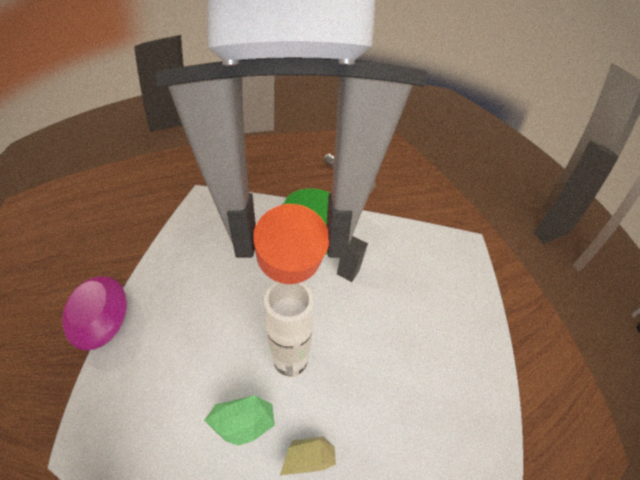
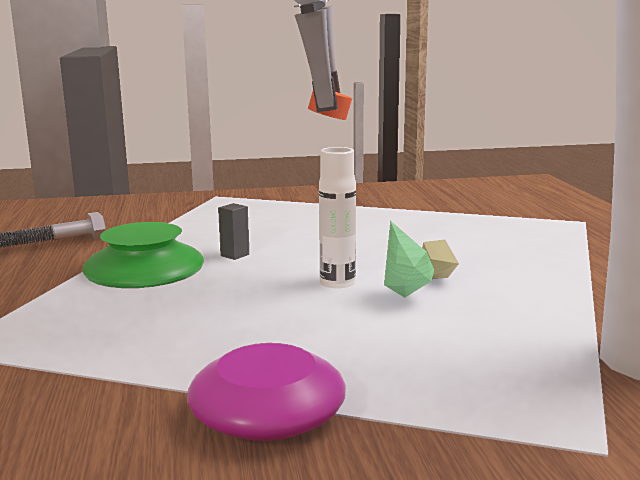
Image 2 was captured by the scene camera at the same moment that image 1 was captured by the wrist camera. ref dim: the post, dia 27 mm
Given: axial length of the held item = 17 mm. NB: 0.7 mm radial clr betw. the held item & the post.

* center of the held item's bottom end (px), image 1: [289, 252]
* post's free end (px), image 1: [288, 298]
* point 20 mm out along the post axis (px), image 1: [288, 277]
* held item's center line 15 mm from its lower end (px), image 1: [291, 238]
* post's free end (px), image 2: [337, 150]
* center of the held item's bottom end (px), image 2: [326, 114]
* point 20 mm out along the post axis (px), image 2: [337, 124]
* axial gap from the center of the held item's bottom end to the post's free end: 28.4 mm
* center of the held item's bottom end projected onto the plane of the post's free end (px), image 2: [327, 149]
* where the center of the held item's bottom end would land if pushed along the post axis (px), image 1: [289, 286]

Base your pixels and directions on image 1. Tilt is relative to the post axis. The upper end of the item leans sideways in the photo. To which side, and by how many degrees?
Right, 3°

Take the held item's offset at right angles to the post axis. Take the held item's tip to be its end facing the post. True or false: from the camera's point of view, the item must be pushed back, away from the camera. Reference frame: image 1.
False

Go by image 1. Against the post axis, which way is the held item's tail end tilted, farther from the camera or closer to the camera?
closer

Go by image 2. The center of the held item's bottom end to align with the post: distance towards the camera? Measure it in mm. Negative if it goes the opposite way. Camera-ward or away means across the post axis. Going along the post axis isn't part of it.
0.7
